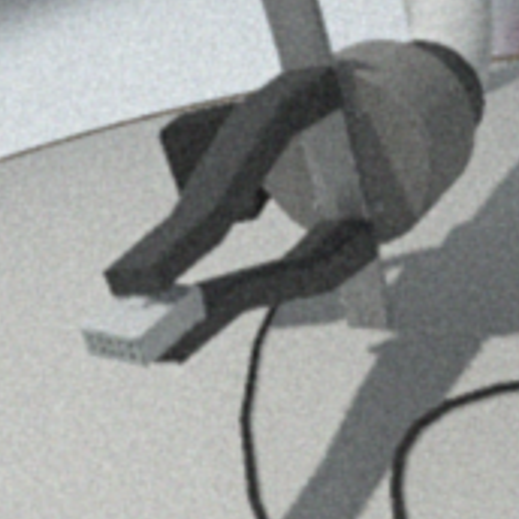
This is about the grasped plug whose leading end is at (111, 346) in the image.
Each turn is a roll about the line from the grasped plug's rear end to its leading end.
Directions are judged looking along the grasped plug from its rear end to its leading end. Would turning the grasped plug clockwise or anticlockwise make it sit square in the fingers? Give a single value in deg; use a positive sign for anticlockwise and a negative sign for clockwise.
-9
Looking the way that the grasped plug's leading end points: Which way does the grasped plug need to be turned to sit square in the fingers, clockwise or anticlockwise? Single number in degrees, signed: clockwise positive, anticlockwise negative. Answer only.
9
